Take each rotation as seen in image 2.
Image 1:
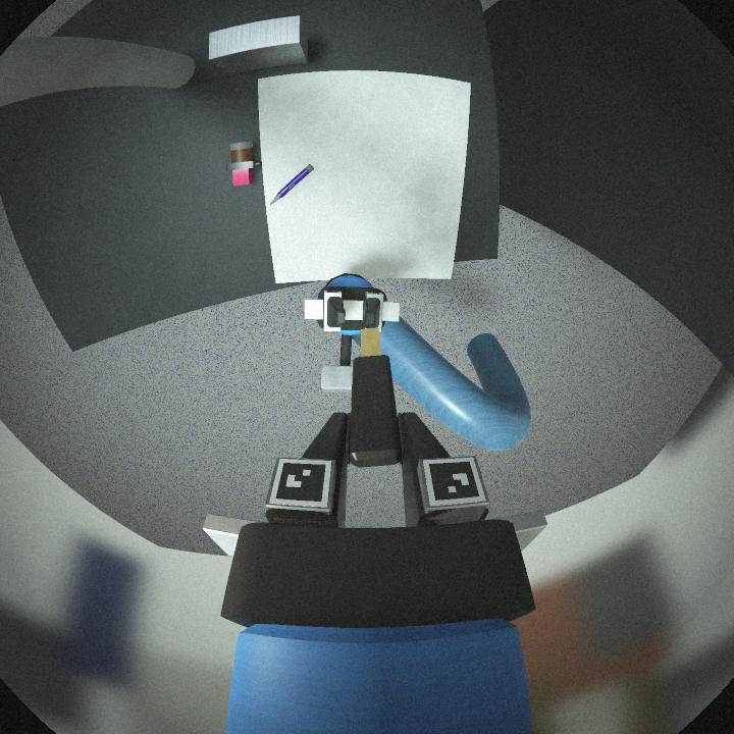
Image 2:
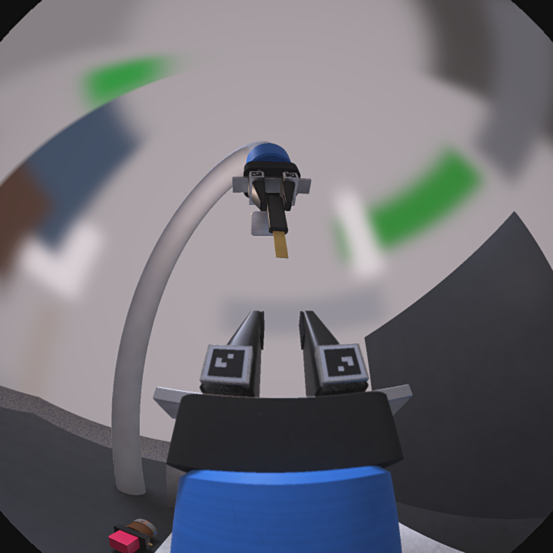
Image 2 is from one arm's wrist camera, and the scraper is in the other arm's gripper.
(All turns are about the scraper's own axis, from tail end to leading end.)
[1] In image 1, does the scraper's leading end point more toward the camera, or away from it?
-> Away
